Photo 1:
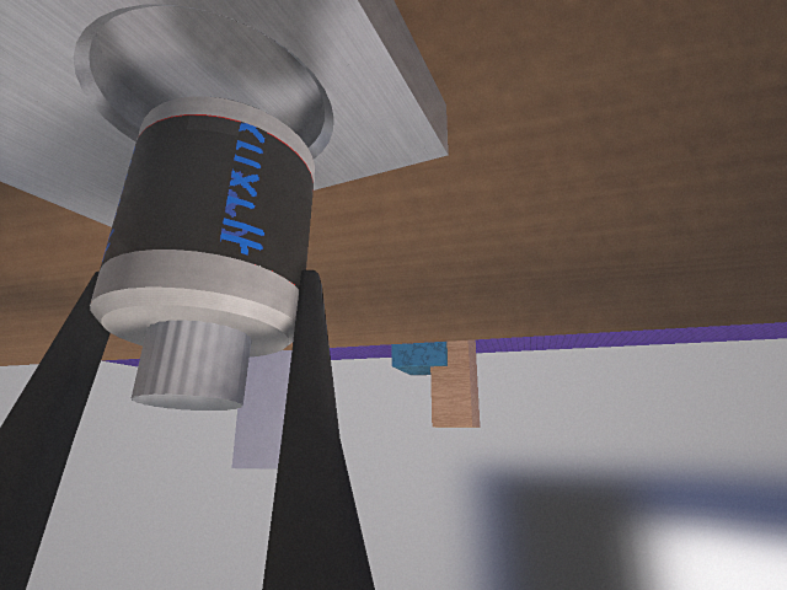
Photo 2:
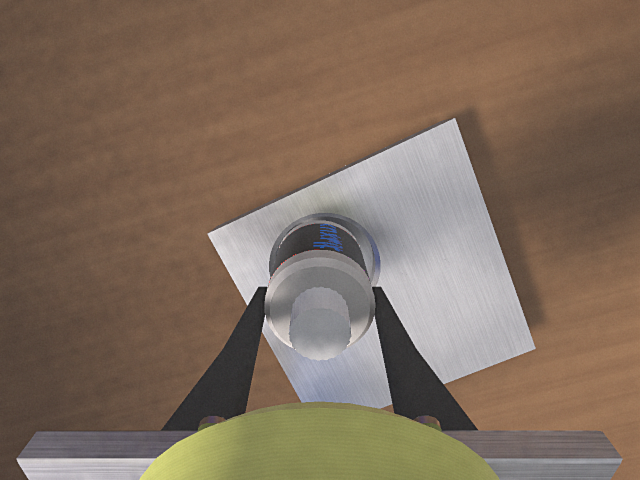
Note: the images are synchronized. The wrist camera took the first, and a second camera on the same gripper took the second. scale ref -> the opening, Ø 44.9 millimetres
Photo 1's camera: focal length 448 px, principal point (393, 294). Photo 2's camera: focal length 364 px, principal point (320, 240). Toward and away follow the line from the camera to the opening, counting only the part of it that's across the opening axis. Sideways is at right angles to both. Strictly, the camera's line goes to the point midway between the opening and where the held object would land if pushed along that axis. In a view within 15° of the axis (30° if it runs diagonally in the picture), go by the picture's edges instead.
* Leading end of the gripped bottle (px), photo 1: (233, 153)
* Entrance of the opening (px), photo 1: (215, 111)
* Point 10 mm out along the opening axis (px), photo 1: (209, 153)
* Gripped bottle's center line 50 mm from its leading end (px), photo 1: (192, 384)
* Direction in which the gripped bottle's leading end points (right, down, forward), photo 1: [0.00, -0.92, 0.38]
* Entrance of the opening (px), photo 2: (324, 267)
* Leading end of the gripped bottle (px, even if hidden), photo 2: (319, 259)
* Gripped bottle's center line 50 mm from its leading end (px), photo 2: (320, 328)
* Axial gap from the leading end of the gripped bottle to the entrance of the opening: 6.0 mm
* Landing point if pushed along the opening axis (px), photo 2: (319, 254)
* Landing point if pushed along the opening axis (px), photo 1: (236, 130)

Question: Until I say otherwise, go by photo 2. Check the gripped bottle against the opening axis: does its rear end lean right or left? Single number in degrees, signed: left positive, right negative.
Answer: 0

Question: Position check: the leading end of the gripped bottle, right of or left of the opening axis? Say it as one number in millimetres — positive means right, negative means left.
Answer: -2.2

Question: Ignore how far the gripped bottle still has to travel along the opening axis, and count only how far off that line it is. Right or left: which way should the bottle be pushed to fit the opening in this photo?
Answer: It should be pushed to the right.

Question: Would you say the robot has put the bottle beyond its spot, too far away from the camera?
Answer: No

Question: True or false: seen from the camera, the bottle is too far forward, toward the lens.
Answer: True

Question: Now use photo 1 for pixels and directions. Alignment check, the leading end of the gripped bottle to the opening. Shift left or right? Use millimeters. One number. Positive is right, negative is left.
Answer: -4.5

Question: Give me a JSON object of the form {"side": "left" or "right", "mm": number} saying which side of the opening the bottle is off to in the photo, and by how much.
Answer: {"side": "right", "mm": 4.5}

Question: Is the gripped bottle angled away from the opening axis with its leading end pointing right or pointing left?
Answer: Right

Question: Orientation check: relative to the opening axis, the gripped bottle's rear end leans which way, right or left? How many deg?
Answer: Left, 2 deg
